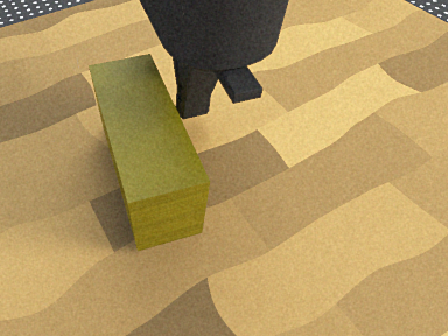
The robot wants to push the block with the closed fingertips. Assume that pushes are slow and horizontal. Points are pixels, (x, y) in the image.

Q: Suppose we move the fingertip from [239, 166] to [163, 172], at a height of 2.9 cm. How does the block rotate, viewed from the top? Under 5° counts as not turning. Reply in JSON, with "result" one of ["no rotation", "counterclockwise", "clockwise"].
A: {"result": "clockwise"}
